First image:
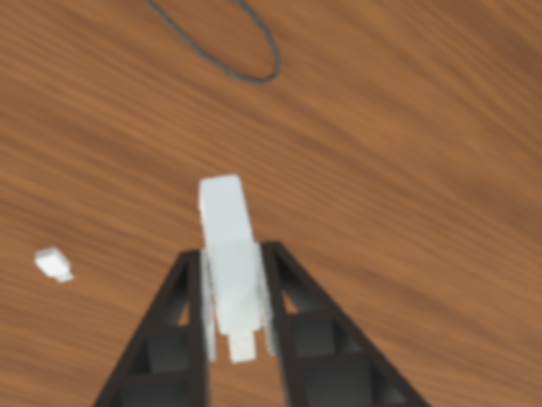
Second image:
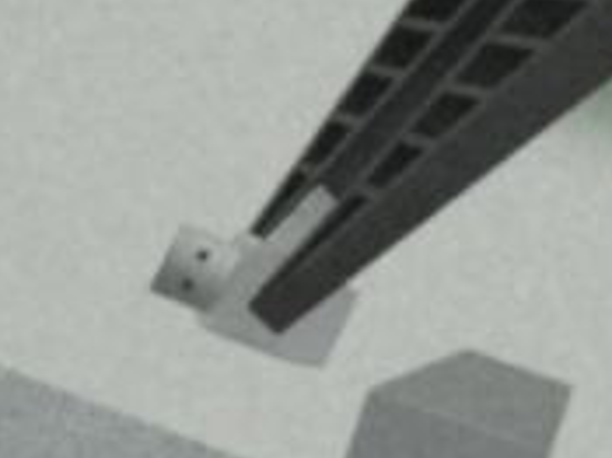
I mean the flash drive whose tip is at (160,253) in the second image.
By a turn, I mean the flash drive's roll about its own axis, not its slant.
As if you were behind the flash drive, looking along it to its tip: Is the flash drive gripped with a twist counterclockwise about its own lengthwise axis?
yes
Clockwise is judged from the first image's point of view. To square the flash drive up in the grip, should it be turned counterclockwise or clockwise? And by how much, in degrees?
clockwise, 4°
